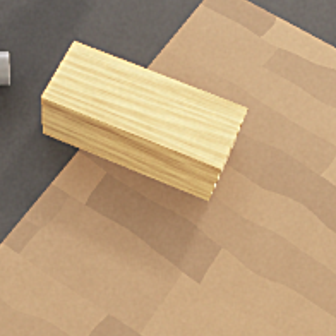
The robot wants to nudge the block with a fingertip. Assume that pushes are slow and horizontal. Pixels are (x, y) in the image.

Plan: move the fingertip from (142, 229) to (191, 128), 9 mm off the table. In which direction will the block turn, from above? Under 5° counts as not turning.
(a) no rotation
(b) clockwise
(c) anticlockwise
c
